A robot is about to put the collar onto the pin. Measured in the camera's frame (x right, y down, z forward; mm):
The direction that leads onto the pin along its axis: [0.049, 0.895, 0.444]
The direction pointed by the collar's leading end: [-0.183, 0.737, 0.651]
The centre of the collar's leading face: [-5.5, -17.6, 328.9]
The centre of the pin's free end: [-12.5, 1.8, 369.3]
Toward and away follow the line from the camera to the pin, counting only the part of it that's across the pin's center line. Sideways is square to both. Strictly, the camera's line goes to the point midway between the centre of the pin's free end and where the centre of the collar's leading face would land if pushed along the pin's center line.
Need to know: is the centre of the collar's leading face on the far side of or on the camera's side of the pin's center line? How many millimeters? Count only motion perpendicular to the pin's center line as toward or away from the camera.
27.9 mm to the camera's side

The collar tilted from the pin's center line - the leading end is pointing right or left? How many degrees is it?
12.4° left

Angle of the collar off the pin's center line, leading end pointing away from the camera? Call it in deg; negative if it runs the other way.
15.9

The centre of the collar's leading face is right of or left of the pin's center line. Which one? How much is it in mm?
7.3 mm right
